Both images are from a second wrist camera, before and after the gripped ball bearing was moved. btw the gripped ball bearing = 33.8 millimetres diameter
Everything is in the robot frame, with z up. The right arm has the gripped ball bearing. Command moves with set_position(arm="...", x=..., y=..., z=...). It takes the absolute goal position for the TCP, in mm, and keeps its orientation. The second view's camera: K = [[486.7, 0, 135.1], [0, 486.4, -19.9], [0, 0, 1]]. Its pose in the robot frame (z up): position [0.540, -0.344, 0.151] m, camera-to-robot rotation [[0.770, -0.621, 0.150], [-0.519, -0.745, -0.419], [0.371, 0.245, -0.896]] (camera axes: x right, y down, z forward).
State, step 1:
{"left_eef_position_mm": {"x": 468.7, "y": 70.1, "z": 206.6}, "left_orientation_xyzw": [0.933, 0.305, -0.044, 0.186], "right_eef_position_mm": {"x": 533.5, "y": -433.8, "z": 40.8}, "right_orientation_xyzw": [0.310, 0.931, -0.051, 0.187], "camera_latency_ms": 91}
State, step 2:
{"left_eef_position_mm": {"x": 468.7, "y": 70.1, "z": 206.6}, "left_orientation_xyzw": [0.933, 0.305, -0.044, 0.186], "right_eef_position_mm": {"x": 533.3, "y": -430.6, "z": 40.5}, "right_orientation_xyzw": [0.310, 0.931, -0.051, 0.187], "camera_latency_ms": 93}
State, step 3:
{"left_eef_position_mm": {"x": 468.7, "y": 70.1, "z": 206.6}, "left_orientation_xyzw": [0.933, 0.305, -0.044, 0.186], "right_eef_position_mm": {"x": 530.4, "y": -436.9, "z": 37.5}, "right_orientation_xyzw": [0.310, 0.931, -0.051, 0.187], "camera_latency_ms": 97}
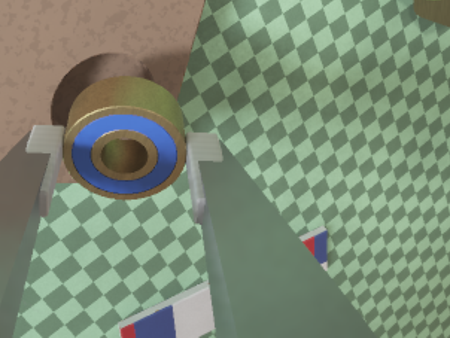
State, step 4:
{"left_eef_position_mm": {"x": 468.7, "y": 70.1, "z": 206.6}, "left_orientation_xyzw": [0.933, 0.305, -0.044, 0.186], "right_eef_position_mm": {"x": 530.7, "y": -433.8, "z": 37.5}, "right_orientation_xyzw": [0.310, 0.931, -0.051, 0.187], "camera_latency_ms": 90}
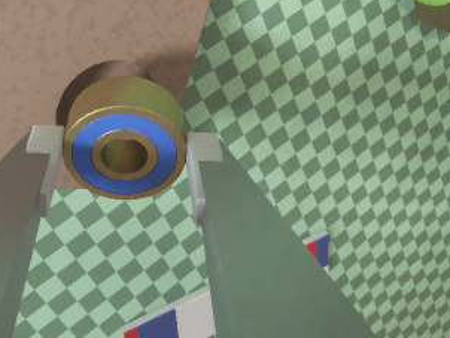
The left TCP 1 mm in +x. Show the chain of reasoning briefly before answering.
Now at {"x": 468.7, "y": 70.1, "z": 206.6}
Move by {"x": 1.0, "y": 0.0, "z": 0.0}
x: 468.7 + 1.0 = 469.7
y: 70.1 + 0.0 = 70.1
z: 206.6 + 0.0 = 206.6
=> set_position(arm="left", x=469.7, y=70.1, z=206.6)
